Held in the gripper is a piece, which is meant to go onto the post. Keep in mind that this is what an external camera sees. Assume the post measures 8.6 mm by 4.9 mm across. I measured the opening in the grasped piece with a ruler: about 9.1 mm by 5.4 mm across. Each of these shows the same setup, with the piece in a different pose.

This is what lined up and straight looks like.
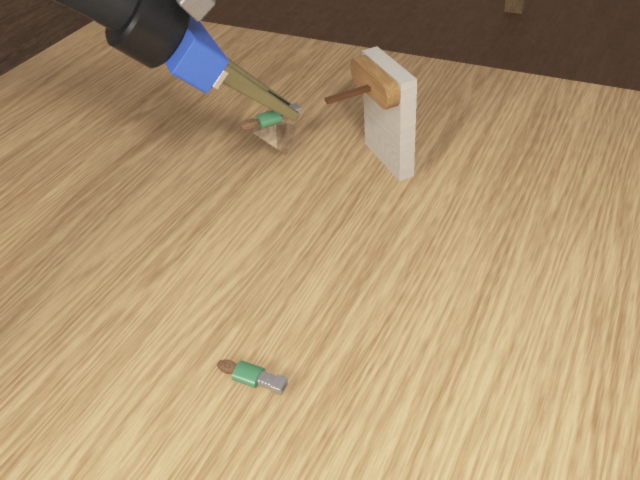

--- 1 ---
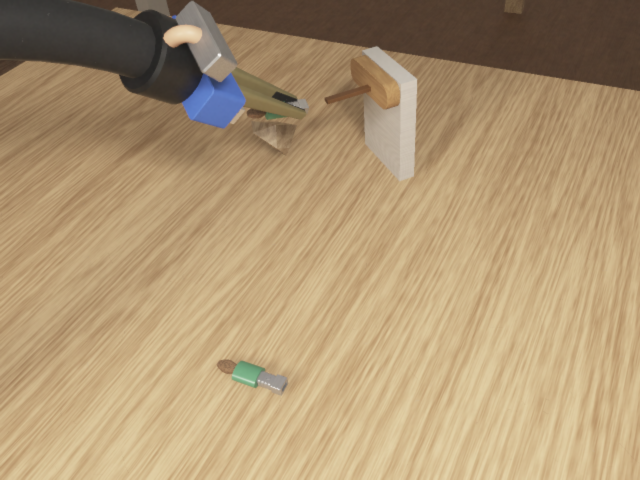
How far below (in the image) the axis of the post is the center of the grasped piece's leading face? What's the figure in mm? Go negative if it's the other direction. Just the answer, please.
-0.9
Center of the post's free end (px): [326, 101]
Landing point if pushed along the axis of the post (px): [324, 100]

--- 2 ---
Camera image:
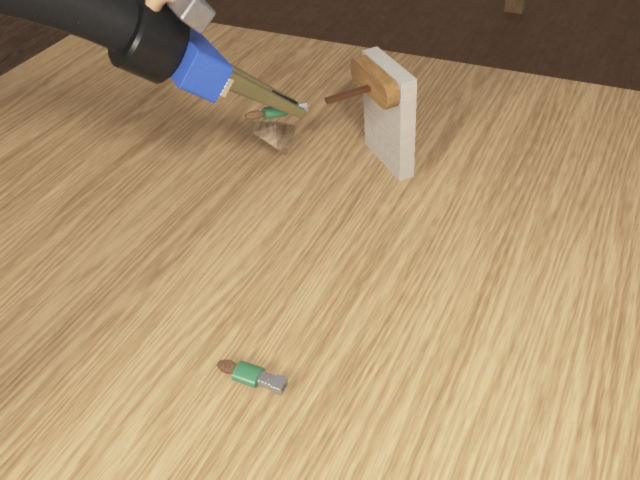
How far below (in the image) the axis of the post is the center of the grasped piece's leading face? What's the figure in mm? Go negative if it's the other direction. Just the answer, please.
0.0
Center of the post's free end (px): [326, 101]
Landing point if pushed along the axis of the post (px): [326, 100]

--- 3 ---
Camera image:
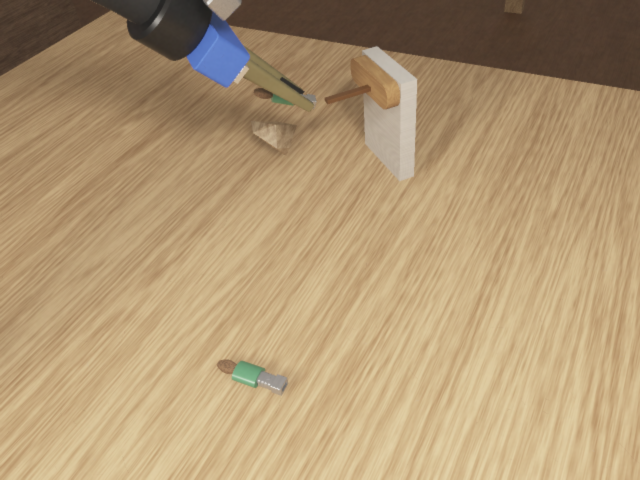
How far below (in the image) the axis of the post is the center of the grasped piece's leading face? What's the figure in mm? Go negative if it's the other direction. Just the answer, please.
-2.4
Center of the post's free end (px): [326, 101]
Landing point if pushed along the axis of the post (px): [324, 99]

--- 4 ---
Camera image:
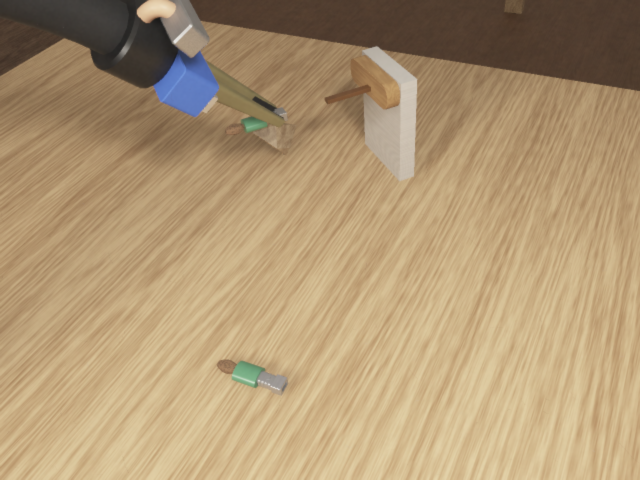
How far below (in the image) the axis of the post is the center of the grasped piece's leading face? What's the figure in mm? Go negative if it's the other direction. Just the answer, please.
0.1
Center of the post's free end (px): [326, 101]
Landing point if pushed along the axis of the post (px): [326, 101]

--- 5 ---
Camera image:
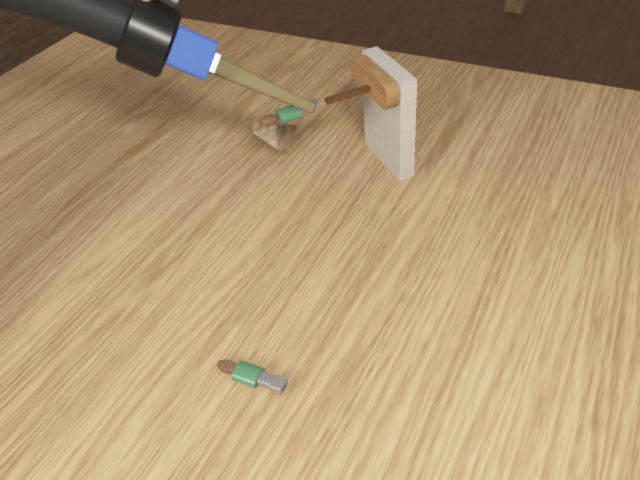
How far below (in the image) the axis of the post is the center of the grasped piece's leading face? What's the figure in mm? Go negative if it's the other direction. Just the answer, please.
1.3
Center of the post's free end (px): [326, 101]
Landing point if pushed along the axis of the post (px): [327, 101]
